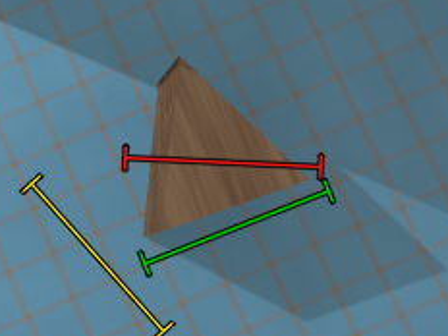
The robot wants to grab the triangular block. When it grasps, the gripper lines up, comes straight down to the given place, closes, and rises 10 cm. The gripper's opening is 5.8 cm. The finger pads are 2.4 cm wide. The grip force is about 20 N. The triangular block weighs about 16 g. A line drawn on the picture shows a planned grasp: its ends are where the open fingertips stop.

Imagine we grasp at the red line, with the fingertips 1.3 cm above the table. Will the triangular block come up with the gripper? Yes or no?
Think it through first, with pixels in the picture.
Open fingertips: (125, 157) and (320, 166)
Way in: clear.
The fingers overlap it by 1.4 cm from their tips.
Width at the pads: 3.9 cm
Once gripped, the pads press on it head-on.
Weight: about 16 g
Center of mass: (203, 162), 0.4 cm horizontally from the middle of where it's gripped
The pads can hold that.
Answer: Yes
